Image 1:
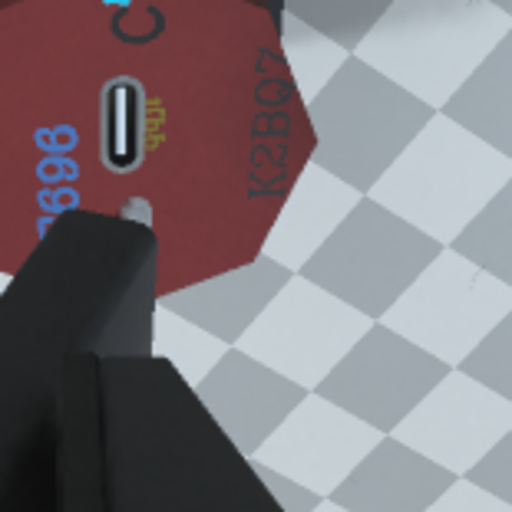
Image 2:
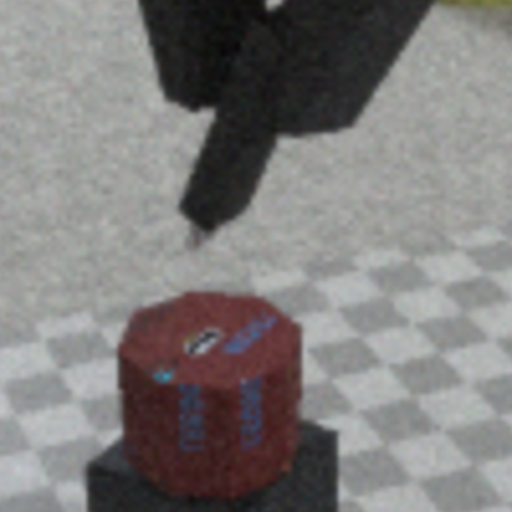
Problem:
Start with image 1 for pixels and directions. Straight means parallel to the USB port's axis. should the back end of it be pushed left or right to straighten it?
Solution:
right
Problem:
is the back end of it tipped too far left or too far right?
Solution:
left
